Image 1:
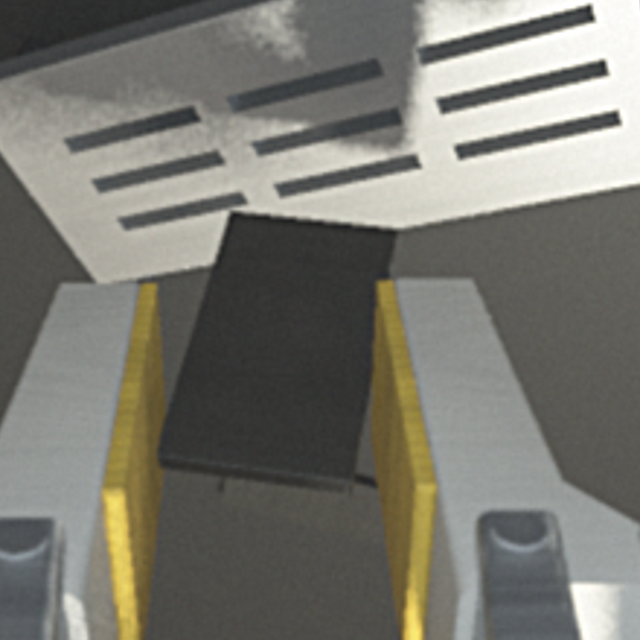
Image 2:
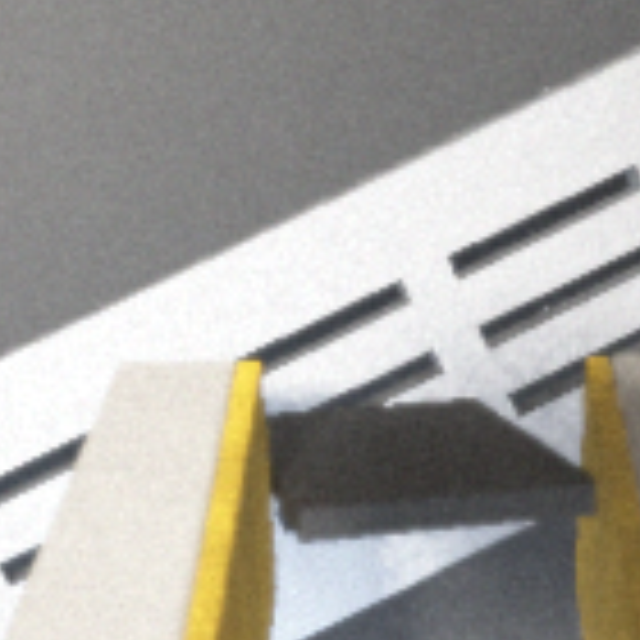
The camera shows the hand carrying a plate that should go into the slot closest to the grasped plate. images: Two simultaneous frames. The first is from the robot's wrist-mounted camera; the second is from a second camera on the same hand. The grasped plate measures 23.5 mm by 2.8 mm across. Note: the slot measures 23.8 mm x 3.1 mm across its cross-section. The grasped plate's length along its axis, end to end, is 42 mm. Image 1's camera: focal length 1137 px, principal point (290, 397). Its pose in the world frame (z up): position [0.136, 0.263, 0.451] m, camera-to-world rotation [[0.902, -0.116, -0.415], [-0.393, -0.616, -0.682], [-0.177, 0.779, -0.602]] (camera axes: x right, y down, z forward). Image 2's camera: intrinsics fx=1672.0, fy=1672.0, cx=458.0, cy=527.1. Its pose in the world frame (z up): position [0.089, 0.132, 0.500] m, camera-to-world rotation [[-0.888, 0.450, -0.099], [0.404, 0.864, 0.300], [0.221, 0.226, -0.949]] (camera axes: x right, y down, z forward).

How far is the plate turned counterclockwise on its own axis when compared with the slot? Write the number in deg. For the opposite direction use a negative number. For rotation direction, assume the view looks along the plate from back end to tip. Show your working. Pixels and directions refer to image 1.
Across its tip, its midline runs from (230, 216) to (396, 234)
Matched to the slot, that would run from (238, 239) to (392, 209)
So it's rolled about 22° clockwise
=> -22

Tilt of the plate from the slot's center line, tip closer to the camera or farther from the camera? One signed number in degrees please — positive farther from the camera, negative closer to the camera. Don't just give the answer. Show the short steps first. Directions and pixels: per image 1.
If it were straight, the plate would be seen about 44° from end-on
It's seen about 44° from end-on
Its back end leans 44 - 44 = 0°
=> 0

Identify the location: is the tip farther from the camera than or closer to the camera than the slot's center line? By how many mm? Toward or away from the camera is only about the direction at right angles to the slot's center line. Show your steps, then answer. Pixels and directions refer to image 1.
Image 1: tip at (312, 225), slot at (325, 133)
Image 2: tip at (359, 419), slot at (343, 407)
Let g be the gap along the axis, d the offset away from image 1's camera, and s the offset to the right in image 1
s ≈ 1.4 mm
In image 1 it looks 12.5 mm out along the axis: 0.64 g + 0.77 d = 12.5
In image 2 it looks 2.0 mm out along the axis: 0.22 g - 0.61 d - 0.76 s = 2.0
Solving: g = 17.8 mm, d = 1.4 mm
=> Farther, 1.4 mm
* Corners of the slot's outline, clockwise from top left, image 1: (249, 141), (397, 106), (404, 123), (258, 157)
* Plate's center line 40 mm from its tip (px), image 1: (256, 458)
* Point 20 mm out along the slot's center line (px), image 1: (302, 226)
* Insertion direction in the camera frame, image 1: [0.18, -0.78, 0.60]
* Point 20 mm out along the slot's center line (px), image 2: (374, 439)
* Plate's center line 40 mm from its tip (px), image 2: (446, 505)
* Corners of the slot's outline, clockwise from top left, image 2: (239, 443), (433, 347), (445, 372), (252, 468)
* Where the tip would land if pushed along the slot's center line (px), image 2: (332, 393)
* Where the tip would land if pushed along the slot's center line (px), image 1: (332, 142)
